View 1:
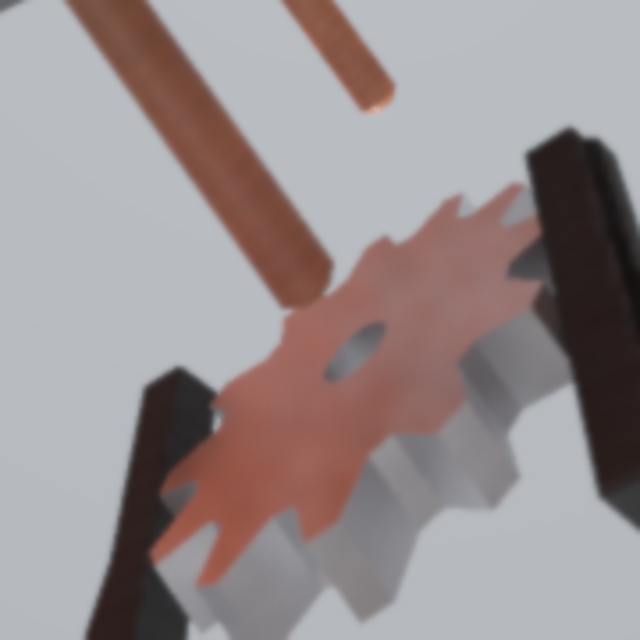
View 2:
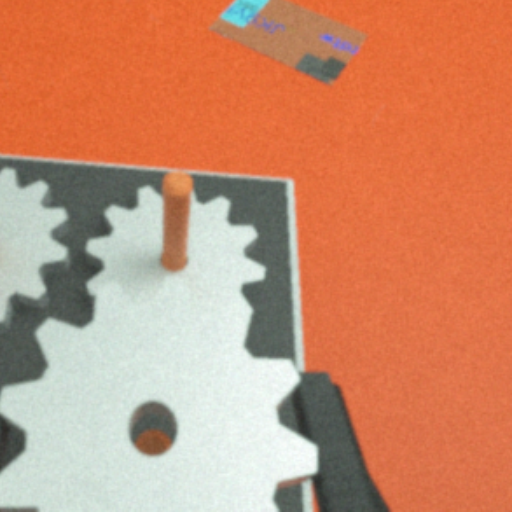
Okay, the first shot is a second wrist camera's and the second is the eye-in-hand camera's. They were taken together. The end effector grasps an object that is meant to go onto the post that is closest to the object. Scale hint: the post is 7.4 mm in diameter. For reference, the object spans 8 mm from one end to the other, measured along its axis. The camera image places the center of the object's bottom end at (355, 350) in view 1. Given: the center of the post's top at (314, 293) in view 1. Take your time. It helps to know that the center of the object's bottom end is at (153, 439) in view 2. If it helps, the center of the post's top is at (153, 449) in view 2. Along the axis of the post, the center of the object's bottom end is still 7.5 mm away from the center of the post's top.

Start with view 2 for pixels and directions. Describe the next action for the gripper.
It's lined up and straight, so push it straight on.
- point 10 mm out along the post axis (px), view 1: (369, 370)
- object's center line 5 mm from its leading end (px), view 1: (382, 389)
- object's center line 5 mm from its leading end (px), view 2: (153, 432)
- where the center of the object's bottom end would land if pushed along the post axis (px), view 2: (153, 449)
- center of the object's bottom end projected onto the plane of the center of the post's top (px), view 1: (314, 293)

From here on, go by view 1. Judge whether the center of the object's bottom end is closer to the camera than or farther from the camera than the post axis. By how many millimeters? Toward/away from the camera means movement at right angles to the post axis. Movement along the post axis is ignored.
0.0 mm
